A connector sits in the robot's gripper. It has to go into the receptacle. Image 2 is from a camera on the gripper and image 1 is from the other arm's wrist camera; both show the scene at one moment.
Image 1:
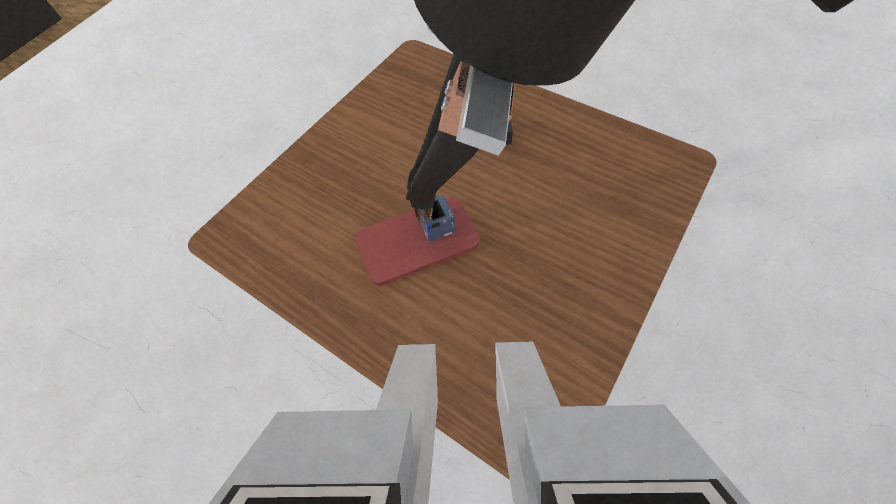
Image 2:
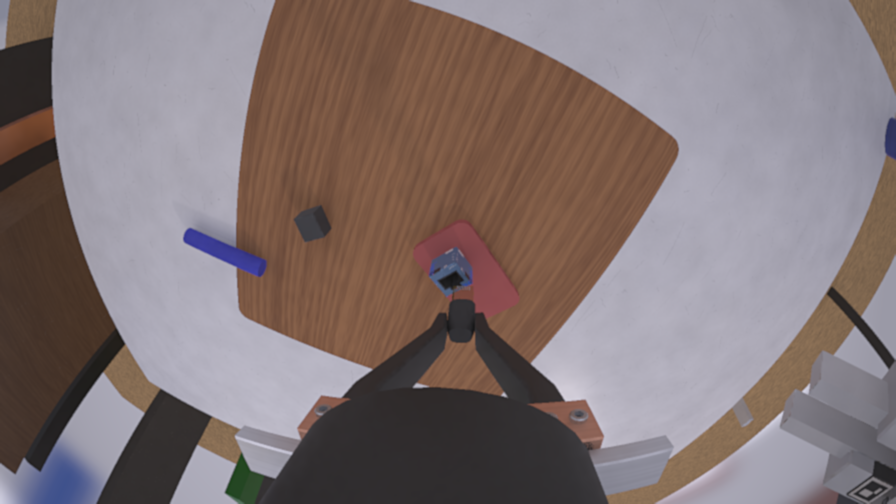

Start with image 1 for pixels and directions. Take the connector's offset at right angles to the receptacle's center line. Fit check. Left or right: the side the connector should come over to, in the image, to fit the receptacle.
Right
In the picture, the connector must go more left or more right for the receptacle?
More right
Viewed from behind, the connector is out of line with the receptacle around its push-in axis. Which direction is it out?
Clockwise
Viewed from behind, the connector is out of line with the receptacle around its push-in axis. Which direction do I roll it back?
Counterclockwise
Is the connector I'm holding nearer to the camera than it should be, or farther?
It's nearer than it should be.
